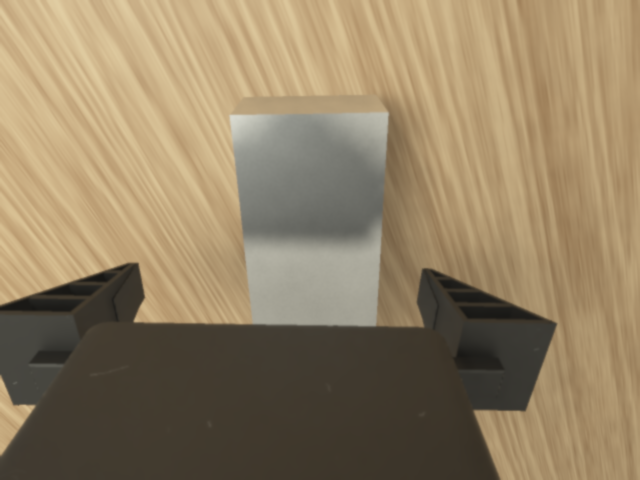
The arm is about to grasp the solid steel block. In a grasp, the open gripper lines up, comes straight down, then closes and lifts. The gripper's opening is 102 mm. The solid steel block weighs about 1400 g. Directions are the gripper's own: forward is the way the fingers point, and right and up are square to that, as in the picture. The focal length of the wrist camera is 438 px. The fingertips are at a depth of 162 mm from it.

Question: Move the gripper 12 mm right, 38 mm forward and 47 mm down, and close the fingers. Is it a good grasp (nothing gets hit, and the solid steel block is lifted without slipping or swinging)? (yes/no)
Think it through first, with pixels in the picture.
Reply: Open fingertips: (208, 318) and (413, 321)
Their height above the table: 5 mm
Way in: clear.
The fingers overlap it by 28 mm from their tips.
Width at the pads: 51 mm
Once gripped, the pads press on it head-on.
Weight: about 1400 g
Center of mass: (313, 240), 52 mm horizontally from the middle of where it's gripped
That's more twist than the pads can resist.
Answer: no

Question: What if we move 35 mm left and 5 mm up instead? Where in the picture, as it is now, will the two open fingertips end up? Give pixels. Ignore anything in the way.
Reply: (40, 267) and (324, 273)

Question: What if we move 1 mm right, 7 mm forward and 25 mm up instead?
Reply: (139, 209) and (427, 216)

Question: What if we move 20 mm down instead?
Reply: (150, 323) and (412, 327)

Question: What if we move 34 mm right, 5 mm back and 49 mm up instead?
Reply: (222, 158) and (552, 166)

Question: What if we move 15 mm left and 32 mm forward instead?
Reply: (132, 238) and (369, 243)

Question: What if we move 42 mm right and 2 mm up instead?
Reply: (256, 278) and (531, 284)
